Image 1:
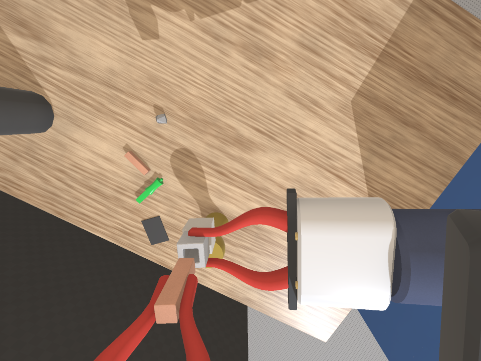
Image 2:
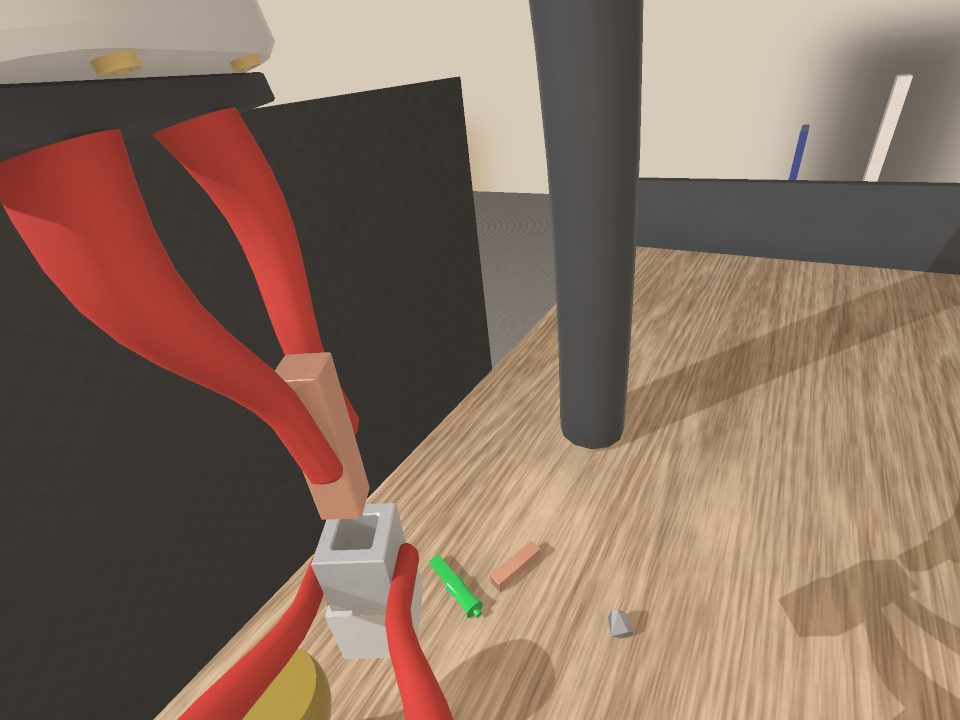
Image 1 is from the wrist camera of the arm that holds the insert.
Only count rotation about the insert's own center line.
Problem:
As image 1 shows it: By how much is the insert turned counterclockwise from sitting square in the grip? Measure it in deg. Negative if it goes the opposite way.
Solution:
0
